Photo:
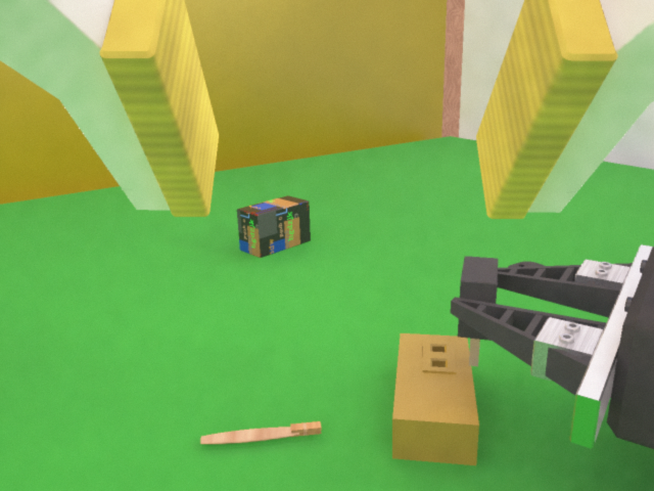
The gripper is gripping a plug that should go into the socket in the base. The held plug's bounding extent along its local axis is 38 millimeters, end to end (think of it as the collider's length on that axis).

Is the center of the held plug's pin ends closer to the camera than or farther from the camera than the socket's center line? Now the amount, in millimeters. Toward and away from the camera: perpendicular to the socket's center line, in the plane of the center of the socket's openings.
Closer, 2.9 mm
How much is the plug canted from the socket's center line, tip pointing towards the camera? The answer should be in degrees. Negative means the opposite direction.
-1
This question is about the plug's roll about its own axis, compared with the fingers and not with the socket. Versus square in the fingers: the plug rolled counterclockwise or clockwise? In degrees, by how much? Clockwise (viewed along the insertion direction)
Counterclockwise, 18 deg
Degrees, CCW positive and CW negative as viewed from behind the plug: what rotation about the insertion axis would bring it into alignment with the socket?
7°
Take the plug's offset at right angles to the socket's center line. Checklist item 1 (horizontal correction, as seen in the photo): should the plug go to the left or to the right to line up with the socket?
Left
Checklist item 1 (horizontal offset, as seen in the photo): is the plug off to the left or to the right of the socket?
Right
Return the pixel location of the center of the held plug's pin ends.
(474, 355)
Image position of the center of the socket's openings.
(438, 355)
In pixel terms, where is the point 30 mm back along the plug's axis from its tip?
(478, 288)
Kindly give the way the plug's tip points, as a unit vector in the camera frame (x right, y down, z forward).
[0.03, 0.93, 0.35]
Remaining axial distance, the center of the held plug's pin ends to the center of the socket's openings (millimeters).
2.9 mm
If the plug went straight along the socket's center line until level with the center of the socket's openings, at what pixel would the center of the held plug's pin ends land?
(473, 362)
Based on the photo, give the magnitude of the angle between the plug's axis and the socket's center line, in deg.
1 deg
